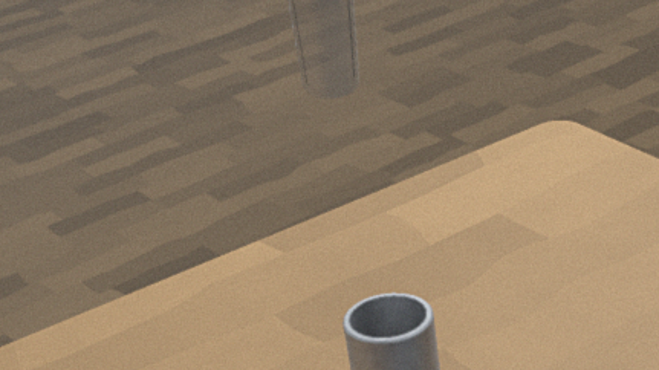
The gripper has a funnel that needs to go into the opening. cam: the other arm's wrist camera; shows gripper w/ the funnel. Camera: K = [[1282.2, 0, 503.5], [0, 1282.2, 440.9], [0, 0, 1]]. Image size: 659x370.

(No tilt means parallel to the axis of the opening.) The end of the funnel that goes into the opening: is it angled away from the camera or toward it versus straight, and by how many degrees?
Away from the camera, 10°
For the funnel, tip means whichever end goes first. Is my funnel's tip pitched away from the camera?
Yes.
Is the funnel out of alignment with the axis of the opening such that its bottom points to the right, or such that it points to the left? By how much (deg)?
2° left
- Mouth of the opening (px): (387, 316)
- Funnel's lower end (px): (331, 82)
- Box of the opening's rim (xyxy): [348, 295, 426, 338]
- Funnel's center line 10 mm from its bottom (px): (325, 35)
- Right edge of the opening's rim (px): (426, 310)
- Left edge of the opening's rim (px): (348, 321)
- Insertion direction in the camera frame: [0.07, 0.78, 0.62]
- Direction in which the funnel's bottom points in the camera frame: [0.01, 0.67, 0.74]
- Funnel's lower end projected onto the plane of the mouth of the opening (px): (368, 320)
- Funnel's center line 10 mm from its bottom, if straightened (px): (323, 31)
